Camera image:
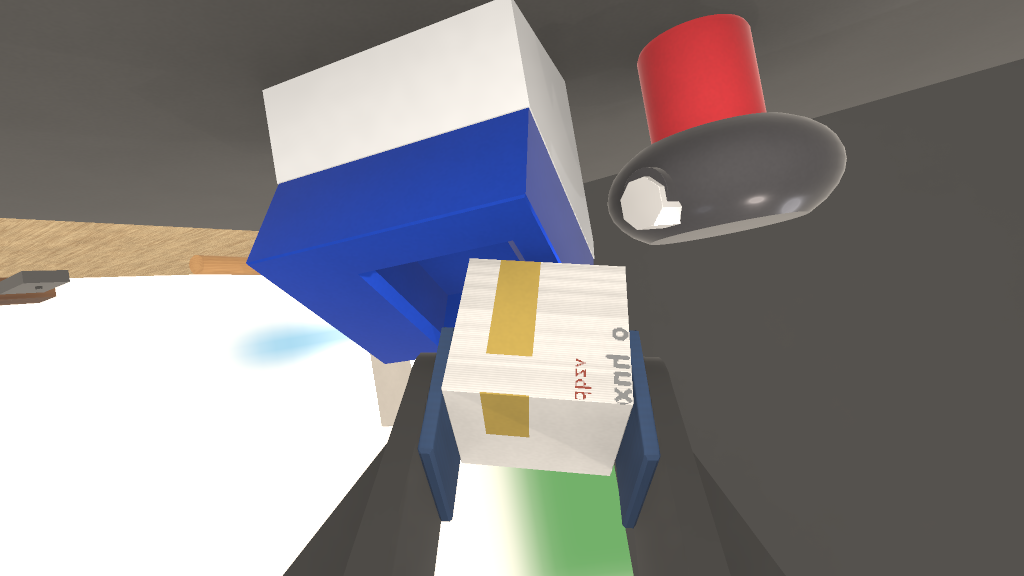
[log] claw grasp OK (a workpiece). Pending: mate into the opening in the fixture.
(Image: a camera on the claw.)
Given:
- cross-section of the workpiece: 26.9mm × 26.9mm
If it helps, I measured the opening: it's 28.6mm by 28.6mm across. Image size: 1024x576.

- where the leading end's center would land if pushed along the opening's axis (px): (545, 289)
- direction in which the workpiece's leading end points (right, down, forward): [0.10, -0.76, 0.65]
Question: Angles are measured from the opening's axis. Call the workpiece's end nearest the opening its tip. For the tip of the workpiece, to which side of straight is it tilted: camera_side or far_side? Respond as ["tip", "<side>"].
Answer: ["tip", "far_side"]
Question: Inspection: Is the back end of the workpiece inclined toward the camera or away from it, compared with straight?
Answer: The back end is inclined 7° toward the camera.
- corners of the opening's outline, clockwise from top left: (372, 277), (506, 249), (555, 324), (441, 341)
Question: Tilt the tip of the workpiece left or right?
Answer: Left
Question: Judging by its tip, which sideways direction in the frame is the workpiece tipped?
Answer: Right
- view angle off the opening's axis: 59°
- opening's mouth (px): (469, 302)
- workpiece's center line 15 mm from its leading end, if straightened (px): (544, 382)
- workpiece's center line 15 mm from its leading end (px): (539, 377)
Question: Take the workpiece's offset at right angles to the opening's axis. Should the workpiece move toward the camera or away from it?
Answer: away
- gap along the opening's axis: 4.8 mm
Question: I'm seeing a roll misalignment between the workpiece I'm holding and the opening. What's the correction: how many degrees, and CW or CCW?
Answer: 19° CCW
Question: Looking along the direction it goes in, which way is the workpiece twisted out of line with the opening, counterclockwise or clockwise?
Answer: It's twisted 19° clockwise out of line.
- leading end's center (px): (545, 309)
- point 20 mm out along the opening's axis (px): (459, 393)
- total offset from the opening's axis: 16.7 mm
